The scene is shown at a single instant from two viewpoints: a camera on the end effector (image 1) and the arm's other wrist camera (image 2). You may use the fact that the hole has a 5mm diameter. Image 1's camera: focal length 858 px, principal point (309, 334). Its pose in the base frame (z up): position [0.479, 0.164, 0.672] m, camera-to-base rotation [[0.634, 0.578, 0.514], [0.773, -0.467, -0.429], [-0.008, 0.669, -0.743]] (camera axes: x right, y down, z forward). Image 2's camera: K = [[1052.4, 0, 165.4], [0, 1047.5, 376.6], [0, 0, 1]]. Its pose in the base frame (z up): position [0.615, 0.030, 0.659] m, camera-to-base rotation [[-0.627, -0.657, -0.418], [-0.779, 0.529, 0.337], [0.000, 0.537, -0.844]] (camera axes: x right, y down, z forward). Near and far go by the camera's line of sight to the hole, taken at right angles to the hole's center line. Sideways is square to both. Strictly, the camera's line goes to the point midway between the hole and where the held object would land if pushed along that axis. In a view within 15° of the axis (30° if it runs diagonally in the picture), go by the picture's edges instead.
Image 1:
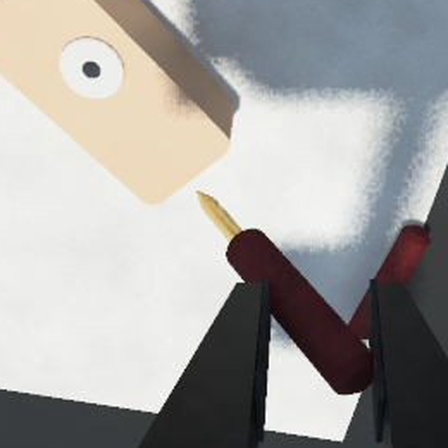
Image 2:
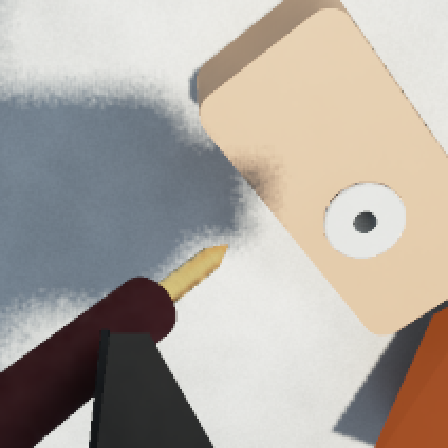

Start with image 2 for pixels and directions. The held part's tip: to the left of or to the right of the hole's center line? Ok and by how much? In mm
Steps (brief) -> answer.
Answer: Tip at (226, 246), hole at (365, 222)
Gap along the axis ≈ 38.9 mm
Pushed straight in, it lands at (217, 163)
Its miss has a component of 127.9 px left
Scale that way ≈ 4.95 px/mm
Offset = 127.9 / 4.95 = 25.8 mm
Answer: 25.8 mm left
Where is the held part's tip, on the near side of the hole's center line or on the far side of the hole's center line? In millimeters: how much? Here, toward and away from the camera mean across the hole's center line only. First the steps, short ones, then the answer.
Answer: Image 2: tip at (226, 246), hole at (365, 222)
Image 1: tip at (197, 191), hole at (91, 69)
Let g be the gap along the axis, d the offset away from image 2's camera, and s the offset to the right in image 2
s ≈ -25.9 mm
In image 2 it looks -5.1 mm out along the axis: 0.44 g + 0.89 d + 0.12 s = -5.1
In image 1 it looks 14.1 mm out along the axis: 0.48 g - 0.58 d + 0.66 s = 14.1
Solving: g = 39.0 mm, d = -21.5 mm
Answer: 21.5 mm to the near side
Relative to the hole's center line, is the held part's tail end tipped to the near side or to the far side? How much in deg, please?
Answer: 11 degrees to the near side
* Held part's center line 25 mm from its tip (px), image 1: (244, 245)
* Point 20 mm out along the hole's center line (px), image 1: (75, 105)
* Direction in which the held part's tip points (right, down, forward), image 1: [-0.50, -0.59, 0.64]
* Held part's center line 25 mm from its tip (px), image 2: (151, 305)
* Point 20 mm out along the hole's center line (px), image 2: (381, 265)
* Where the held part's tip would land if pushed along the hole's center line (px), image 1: (212, 114)
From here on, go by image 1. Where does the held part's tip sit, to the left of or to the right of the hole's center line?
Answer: Right
